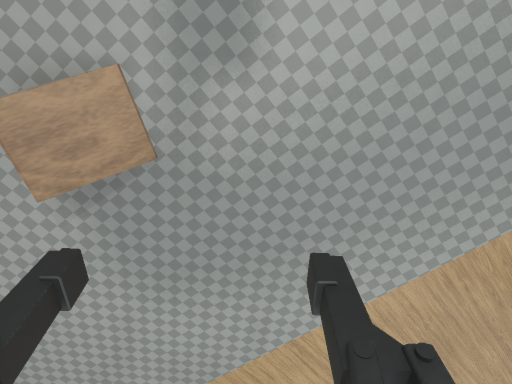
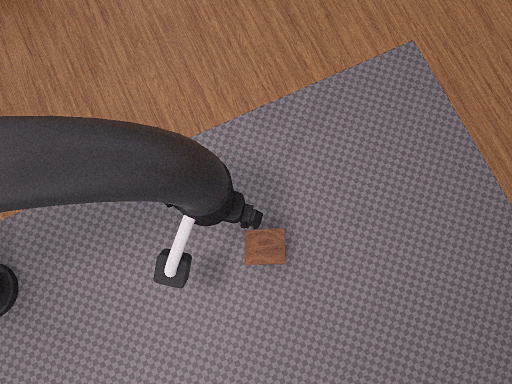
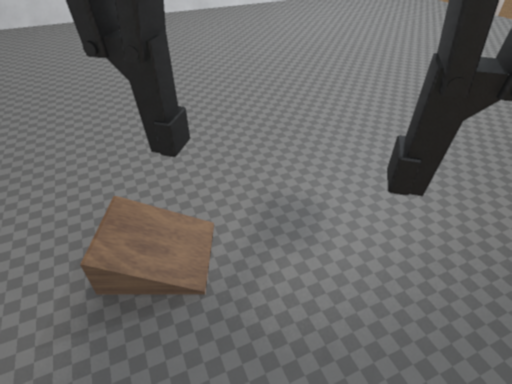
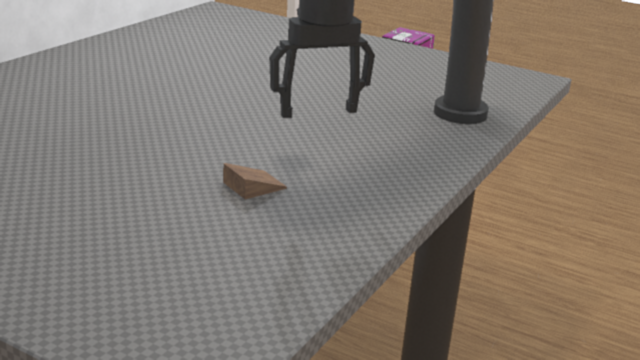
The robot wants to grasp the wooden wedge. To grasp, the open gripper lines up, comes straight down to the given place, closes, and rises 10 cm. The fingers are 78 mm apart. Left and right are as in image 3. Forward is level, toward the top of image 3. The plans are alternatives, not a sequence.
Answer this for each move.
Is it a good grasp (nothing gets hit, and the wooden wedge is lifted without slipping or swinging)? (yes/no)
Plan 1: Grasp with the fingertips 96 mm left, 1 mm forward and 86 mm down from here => no
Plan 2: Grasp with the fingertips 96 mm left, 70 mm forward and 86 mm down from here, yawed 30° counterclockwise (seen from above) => no
